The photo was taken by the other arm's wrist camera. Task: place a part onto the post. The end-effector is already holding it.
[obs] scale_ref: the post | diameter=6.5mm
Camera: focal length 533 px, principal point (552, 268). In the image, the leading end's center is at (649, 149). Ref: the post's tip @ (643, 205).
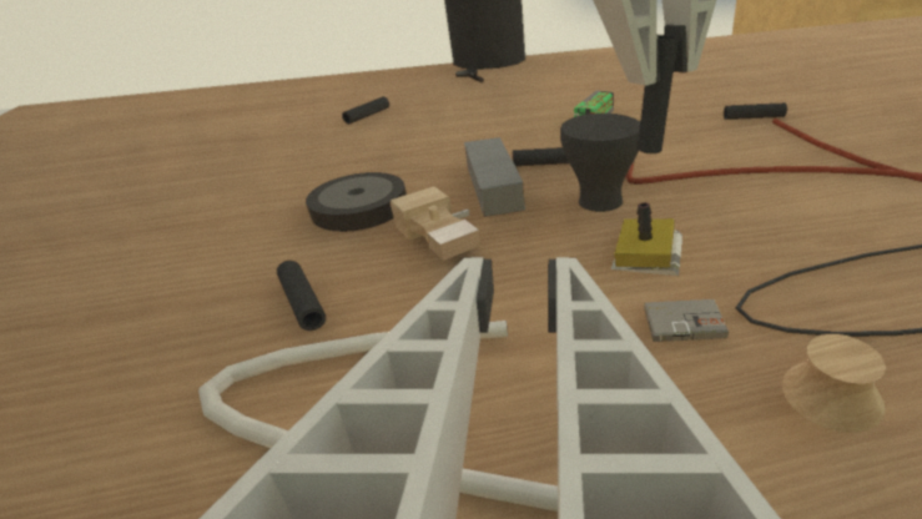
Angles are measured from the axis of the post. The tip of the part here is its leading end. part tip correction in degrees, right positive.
9

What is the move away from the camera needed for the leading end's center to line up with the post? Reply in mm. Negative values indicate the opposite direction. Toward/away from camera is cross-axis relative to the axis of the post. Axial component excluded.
-0.6

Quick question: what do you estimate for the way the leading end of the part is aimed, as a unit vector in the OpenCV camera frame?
[-0.02, 0.83, 0.56]

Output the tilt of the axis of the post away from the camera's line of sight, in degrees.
63

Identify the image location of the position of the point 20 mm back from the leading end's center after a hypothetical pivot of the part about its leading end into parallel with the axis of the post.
(647, 99)

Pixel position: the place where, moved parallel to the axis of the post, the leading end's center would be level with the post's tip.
(651, 203)

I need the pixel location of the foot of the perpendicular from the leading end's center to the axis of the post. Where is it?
(641, 151)

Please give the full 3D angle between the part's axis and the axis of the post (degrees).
9
